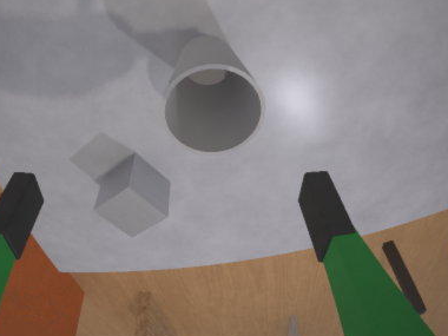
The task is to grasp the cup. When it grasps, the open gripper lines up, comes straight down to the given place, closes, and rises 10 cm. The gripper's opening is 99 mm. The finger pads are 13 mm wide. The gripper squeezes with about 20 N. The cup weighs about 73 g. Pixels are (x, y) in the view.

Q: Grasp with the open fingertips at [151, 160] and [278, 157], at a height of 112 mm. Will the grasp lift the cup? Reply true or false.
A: false
